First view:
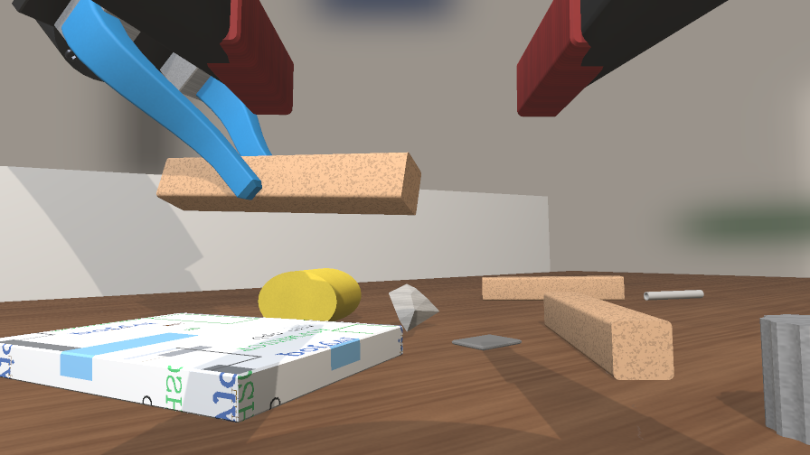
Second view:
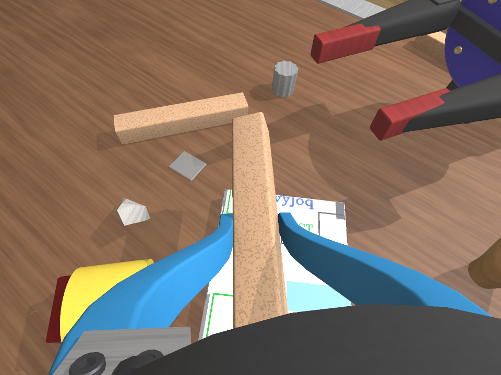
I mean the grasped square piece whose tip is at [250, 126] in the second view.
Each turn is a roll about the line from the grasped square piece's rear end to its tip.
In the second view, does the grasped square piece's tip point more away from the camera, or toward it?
Away
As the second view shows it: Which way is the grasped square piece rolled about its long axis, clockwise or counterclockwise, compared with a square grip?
Counterclockwise
